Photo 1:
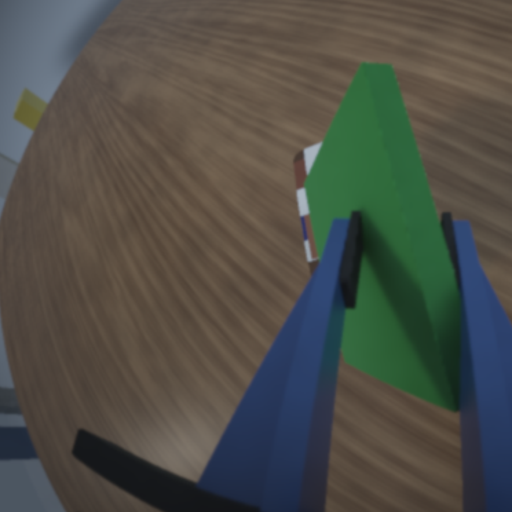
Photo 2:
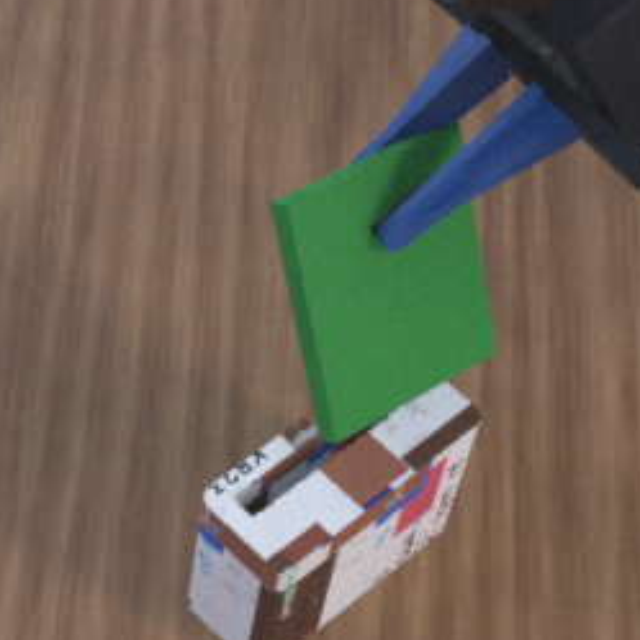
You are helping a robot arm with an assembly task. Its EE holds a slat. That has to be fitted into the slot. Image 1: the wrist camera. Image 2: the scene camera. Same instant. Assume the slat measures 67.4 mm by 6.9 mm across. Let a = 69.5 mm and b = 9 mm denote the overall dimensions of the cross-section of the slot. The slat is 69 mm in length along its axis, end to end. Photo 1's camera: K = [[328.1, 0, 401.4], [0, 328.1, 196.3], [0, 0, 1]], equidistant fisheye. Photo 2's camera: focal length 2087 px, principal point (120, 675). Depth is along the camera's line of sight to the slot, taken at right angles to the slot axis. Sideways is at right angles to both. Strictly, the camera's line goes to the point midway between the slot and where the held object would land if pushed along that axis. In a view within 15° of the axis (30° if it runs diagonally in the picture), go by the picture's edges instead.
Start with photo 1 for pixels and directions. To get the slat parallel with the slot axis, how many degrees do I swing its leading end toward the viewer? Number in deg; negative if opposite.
33

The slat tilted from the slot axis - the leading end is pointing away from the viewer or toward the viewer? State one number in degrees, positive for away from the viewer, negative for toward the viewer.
33

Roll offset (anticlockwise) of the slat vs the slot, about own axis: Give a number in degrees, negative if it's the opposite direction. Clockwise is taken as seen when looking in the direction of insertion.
1

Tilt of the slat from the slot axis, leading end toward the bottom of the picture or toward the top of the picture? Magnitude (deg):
17° down

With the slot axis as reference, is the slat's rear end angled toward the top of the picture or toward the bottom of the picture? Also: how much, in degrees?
17° up

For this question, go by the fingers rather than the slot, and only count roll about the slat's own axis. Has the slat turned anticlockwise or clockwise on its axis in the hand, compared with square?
anticlockwise
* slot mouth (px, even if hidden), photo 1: (353, 218)
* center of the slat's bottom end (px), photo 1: (330, 270)
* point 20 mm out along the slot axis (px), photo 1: (334, 202)
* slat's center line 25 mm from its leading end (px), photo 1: (349, 260)
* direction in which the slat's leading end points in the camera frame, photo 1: [-0.42, 0.32, 0.85]
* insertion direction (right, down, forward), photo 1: [0.21, 0.34, 0.92]
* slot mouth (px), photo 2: (328, 442)
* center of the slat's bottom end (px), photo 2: (410, 395)
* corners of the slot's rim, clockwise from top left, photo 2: (231, 496), (400, 371), (422, 389), (253, 516)
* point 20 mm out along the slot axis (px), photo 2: (338, 400)
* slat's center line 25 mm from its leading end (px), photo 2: (395, 314)
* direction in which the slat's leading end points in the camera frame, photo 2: [0.23, 0.86, 0.45]
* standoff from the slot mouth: 13.3 mm
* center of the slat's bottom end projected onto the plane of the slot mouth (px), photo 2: (402, 423)
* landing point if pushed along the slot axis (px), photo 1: (344, 274)

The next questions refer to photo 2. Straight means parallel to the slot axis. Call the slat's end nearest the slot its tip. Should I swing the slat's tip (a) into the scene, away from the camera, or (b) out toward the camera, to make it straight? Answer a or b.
a

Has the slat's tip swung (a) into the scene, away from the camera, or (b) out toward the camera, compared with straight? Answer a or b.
b
